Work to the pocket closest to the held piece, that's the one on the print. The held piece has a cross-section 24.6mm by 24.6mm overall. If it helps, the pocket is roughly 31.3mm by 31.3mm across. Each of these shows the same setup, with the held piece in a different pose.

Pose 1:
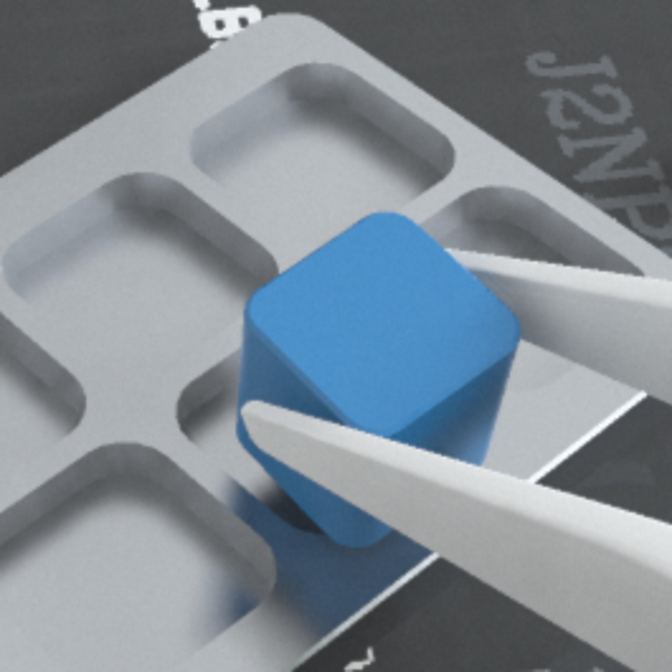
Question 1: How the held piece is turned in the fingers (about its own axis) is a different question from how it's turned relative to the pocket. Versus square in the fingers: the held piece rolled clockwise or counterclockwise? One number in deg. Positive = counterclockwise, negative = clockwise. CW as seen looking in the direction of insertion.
-11
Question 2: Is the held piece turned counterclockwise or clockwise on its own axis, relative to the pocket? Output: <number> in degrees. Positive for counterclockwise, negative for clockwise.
-4
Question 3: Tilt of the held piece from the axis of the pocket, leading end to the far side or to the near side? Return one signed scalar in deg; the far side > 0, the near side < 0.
8
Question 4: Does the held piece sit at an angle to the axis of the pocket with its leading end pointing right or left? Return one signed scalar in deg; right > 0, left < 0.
1
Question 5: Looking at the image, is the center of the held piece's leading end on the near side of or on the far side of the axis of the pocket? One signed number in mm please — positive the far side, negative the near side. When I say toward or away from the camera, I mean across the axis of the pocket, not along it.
-5
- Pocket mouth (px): (323, 416)

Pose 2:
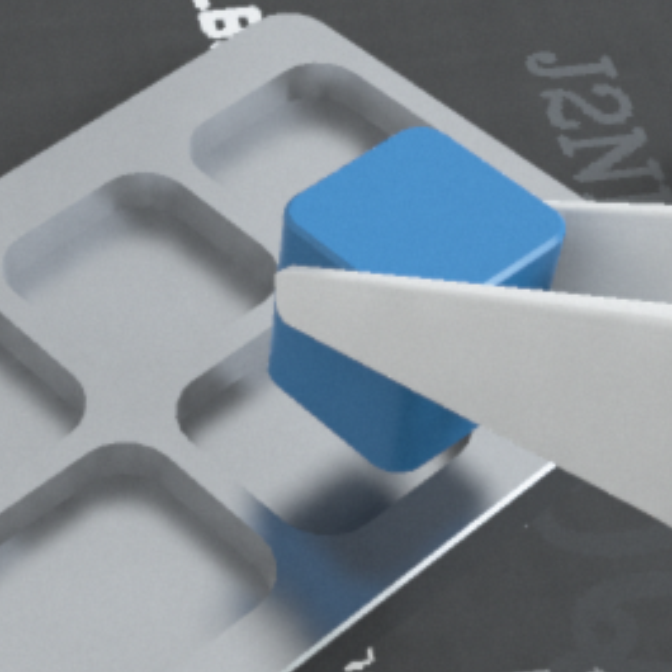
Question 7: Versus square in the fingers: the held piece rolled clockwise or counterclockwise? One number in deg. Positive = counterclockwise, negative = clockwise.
2
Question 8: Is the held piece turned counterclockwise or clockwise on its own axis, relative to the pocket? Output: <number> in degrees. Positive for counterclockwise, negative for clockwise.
-2
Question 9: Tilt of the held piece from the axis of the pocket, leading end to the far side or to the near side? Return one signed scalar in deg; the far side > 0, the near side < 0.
-1
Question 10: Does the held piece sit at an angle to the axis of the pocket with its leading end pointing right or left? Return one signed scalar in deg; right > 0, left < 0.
1
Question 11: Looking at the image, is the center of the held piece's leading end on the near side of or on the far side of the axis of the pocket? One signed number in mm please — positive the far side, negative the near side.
-1
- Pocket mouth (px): (323, 416)

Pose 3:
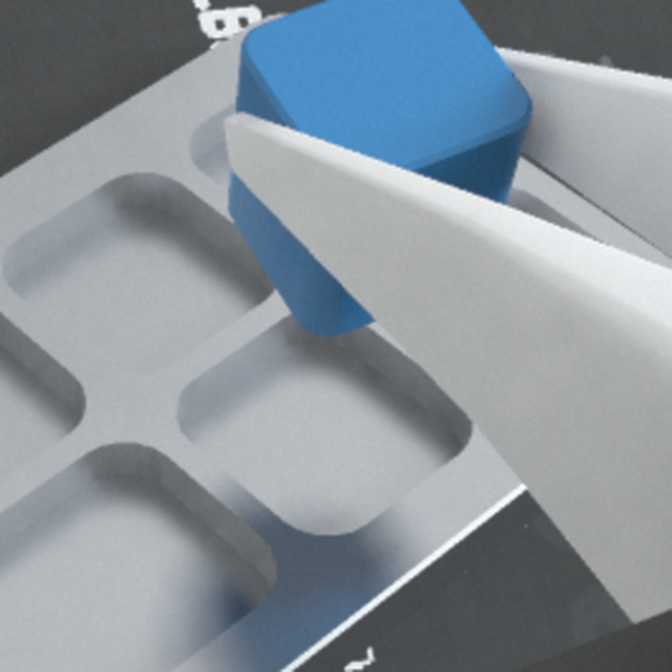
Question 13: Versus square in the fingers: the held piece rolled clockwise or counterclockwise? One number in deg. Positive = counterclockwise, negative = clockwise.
0
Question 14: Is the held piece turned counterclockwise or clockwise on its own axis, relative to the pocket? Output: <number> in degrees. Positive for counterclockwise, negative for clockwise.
-17
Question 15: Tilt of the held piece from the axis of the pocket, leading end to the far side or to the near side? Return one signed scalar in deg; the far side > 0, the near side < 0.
7
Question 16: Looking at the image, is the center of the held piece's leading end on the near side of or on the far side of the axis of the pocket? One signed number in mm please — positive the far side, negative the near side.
3
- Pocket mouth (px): (323, 416)
